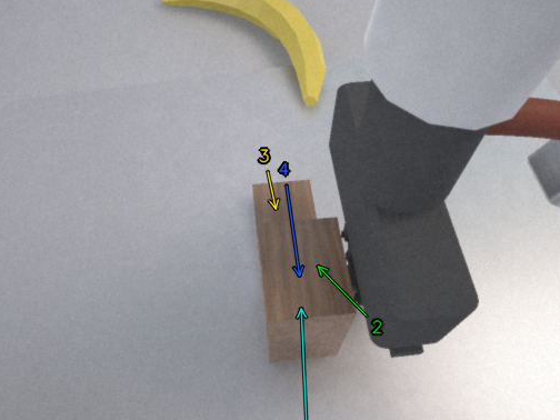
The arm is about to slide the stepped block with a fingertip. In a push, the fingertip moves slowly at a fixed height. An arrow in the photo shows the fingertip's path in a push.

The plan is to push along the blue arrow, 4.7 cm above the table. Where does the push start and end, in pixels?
From (286, 185) to (299, 275)

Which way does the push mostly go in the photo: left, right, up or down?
down

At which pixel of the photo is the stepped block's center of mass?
(297, 279)

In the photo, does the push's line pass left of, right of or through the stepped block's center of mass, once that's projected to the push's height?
Through it

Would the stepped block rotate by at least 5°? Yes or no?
No
